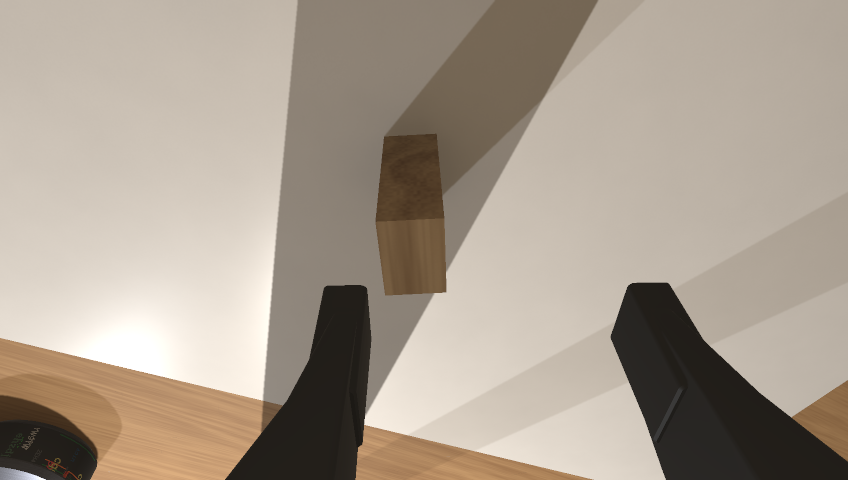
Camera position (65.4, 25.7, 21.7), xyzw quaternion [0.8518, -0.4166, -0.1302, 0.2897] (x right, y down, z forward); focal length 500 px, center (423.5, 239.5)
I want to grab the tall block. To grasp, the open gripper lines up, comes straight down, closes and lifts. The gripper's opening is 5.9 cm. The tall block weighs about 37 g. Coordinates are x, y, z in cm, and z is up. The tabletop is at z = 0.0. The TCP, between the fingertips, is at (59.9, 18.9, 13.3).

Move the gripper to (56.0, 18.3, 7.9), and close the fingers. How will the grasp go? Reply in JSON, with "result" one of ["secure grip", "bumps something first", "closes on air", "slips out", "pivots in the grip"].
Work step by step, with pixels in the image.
Open fingertips: (332, 274) and (494, 272)
Their height above the table: 7.9 cm
Way in: clear.
Between the pads: nothing. They close 0.9 cm short of it.
Answer: {"result": "closes on air"}

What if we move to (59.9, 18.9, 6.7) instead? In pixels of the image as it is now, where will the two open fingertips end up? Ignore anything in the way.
(383, 174) and (556, 173)

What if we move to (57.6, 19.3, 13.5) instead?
(304, 365) and (540, 362)

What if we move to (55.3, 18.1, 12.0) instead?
(311, 380) and (503, 378)

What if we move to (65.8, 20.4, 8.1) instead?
(470, 7) and (703, 8)
